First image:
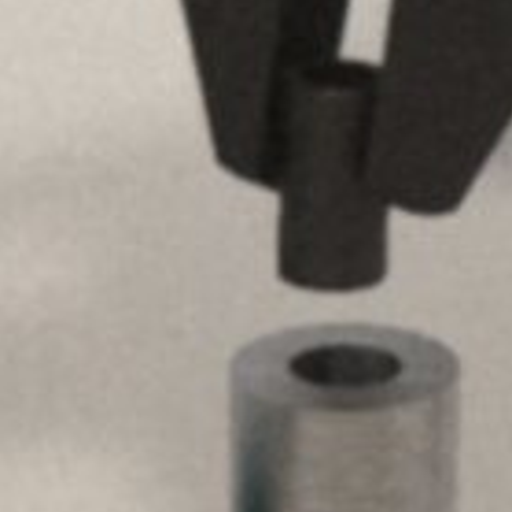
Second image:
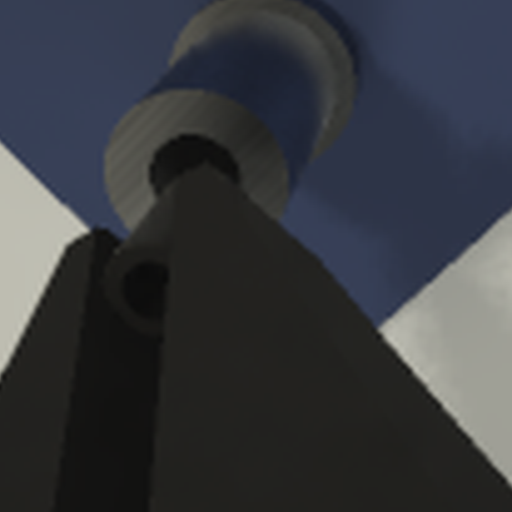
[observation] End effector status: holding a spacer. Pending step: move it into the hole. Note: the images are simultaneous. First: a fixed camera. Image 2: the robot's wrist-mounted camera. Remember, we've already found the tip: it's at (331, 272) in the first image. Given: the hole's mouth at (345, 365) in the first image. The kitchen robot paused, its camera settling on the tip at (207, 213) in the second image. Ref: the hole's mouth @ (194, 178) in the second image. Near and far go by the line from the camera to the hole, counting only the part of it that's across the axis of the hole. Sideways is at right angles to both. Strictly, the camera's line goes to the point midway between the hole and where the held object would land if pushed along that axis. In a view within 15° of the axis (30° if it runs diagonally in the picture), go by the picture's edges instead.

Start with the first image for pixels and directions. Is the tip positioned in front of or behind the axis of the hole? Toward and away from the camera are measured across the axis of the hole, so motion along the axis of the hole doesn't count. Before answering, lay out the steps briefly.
The first image: tip at (331, 272), hole at (345, 365)
The second image: tip at (207, 213), hole at (194, 178)
Let g be the gap along the axis, d the offset away from the first image's camera, and s the offset to the right in the first image
s ≈ -1.0 mm
In the first image it looks 6.7 mm out along the axis: 0.93 g + 0.38 d = 6.7
In the second image it looks 2.6 mm across the axis (right is positive): 1.0 d - 0.04 s = 2.6
Solving: g = 6.2 mm, d = 2.6 mm
=> Behind
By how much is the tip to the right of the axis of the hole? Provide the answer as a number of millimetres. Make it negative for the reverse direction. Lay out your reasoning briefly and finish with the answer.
Tip at (331, 272), hole at (345, 365)
Gap along the axis ≈ 6.2 mm
Pushed straight in, it lands at (331, 352)
Its miss has a component of 13.8 px to the left
Scale that way ≈ 13.85 px/mm
Offset = 13.8 / 13.85 = 1.0 mm
=> -1.0
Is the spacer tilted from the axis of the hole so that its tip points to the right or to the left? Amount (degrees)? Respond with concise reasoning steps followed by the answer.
Tip at (331, 272)
10 mm back along its center line: (335, 141)
If it were straight, that would be at (332, 140)
The difference has a component of 2.5 px to the right
At about 14.01 px/mm, that's 2.5 / 14.01 = 0.2 mm
Its back end leans asin(0.2 / 10) = 1° that way, so its tip points to the left
=> Left, 1°
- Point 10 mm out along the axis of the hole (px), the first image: (346, 234)
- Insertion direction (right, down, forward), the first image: [-0.03, 0.96, 0.28]
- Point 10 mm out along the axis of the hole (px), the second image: (164, 221)
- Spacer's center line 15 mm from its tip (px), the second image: (154, 291)
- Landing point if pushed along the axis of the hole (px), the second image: (224, 187)
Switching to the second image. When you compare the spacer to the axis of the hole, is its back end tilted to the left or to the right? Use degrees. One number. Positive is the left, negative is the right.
+1
